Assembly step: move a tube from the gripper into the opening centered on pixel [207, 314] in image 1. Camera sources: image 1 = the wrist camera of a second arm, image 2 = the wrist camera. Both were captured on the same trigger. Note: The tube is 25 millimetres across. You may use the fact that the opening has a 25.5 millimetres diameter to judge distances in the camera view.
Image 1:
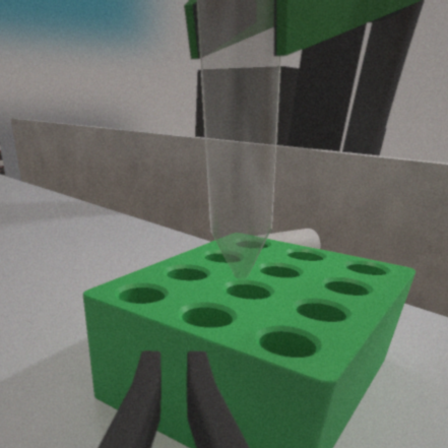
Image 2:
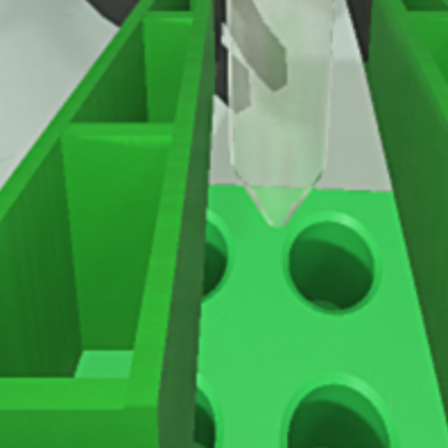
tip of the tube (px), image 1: (241, 275)
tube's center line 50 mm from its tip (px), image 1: (240, 154)
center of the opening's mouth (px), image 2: (331, 260)
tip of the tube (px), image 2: (277, 217)
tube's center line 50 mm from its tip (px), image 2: (279, 71)
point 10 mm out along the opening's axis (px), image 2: (334, 244)
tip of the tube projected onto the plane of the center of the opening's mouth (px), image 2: (275, 257)
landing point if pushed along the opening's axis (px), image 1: (236, 323)
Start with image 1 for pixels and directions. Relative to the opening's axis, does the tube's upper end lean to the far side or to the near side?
near side
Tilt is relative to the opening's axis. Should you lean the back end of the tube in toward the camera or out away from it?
away
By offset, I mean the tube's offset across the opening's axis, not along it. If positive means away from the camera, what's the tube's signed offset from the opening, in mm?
-8.0 mm
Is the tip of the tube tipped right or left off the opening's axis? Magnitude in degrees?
right, 6°
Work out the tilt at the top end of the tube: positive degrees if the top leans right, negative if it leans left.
-6°
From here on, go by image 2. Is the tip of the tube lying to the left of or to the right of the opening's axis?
left
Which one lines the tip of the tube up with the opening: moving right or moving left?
right
